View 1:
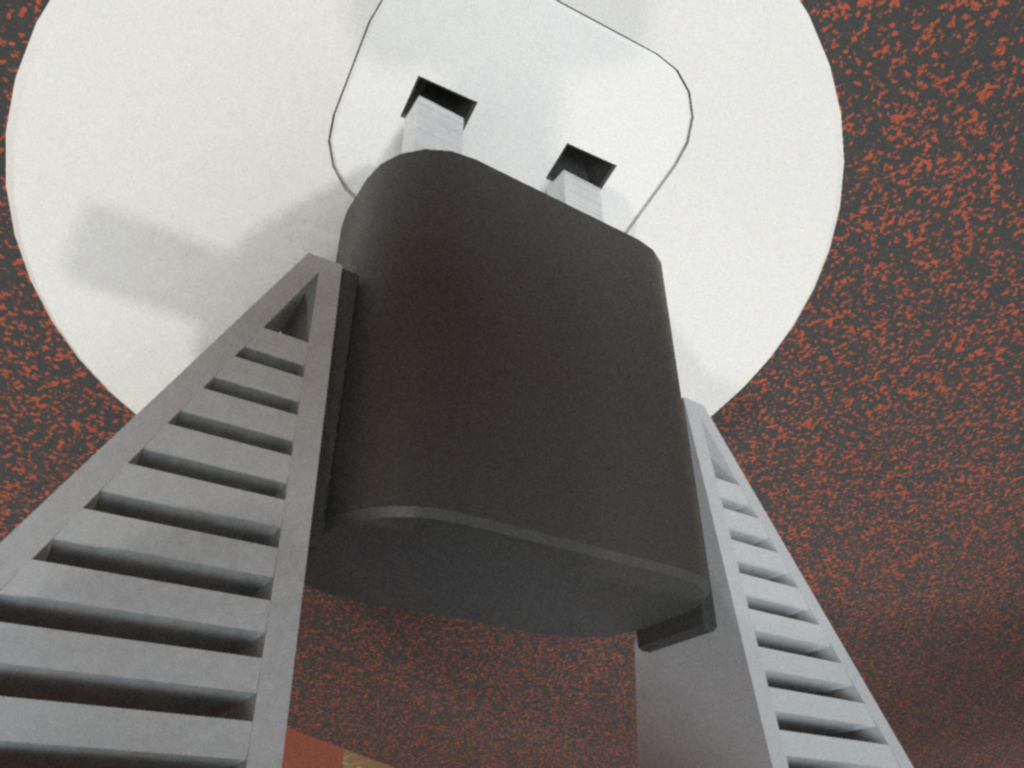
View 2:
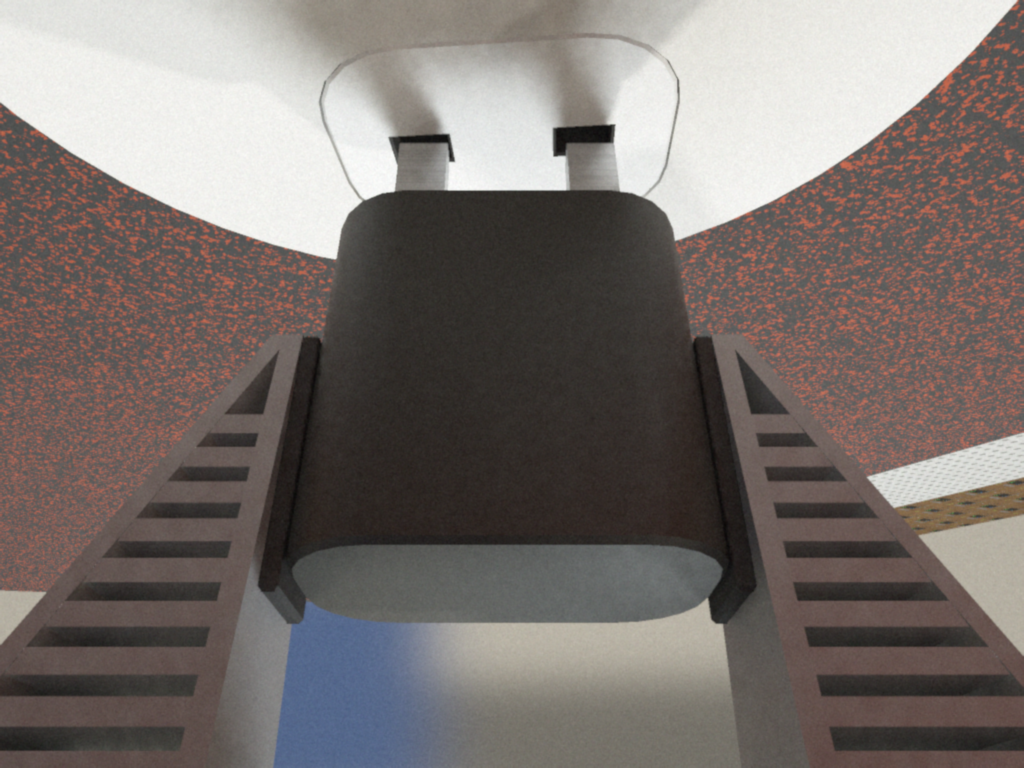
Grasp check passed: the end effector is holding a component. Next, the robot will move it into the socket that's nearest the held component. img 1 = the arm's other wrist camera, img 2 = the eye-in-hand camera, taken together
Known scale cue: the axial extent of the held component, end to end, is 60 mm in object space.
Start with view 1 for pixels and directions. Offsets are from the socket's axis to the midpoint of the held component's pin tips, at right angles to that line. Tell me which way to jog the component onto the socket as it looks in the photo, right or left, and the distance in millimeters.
Right, 1.0 millimeters

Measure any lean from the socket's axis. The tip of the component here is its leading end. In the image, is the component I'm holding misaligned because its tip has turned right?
Yes

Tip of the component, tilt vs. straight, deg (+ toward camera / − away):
9°

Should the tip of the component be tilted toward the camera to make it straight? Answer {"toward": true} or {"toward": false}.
{"toward": false}

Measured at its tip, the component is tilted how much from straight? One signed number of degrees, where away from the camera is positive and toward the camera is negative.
-9°

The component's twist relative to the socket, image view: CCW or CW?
CW
